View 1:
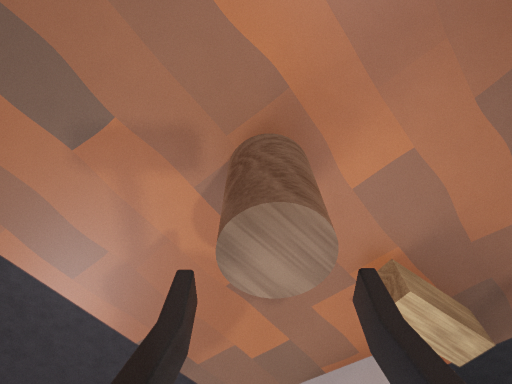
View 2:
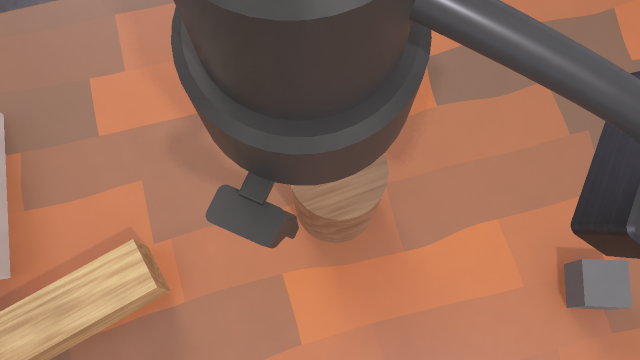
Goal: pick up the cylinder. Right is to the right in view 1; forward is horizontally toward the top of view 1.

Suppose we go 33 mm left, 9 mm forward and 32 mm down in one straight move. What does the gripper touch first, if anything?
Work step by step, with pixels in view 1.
Path of the gripper's tip: [275, 286] to [209, 229]
Height above the table: 84 mm to 52 mm
After 15 mm, a finger hits the cylinder at [331, 250].
Answer: The cylinder
